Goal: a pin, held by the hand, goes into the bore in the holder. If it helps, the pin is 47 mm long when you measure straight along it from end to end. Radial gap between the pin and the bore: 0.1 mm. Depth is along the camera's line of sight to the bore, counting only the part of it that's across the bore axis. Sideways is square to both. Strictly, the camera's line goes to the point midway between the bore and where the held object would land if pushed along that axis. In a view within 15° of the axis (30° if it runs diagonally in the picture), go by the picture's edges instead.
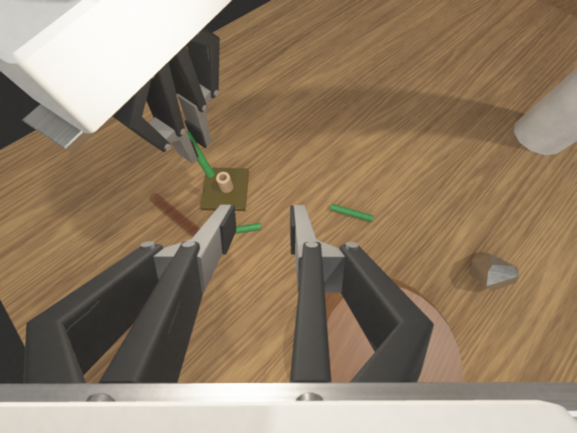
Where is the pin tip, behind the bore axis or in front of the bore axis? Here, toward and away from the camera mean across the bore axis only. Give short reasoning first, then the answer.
Tip at (211, 174), bore at (222, 177)
Gap along the axis ≈ 19.1 mm
Pushed straight in, it lands at (215, 184)
Its miss has a component of 4.1 px toward the viewer
Scale that way ≈ 0.81 px/mm
Offset = 4.1 / 0.81 = 5.1 mm
=> In front

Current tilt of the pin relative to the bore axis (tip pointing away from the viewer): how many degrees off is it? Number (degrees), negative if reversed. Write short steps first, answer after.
If it were straight, the pin would be seen about 35° from end-on
It's seen about 57° from end-on
Its rear end leans 57 - 35 = 22° away from the viewer, so its tip points toward the viewer
=> -22

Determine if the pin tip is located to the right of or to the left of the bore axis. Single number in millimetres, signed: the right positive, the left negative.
-9.7

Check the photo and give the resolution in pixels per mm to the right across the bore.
1.0

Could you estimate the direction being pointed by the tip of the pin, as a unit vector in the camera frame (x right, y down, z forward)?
[0.25, 0.63, 0.74]

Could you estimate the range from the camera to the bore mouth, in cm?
29.1 cm

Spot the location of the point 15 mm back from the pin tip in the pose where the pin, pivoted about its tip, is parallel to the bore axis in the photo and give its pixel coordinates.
(206, 166)

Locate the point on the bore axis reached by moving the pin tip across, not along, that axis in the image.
(218, 167)
